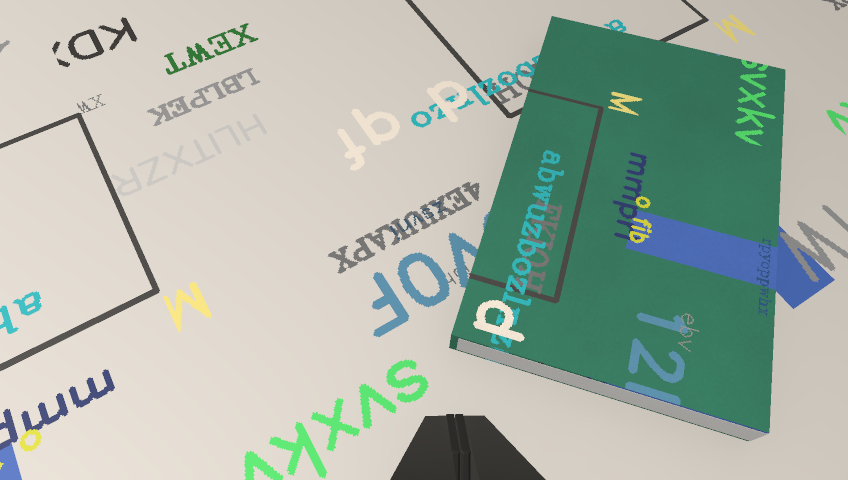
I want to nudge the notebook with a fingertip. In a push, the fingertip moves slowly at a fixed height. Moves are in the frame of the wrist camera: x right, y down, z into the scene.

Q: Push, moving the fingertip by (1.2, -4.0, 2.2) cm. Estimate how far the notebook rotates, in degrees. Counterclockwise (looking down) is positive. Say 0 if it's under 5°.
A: -10
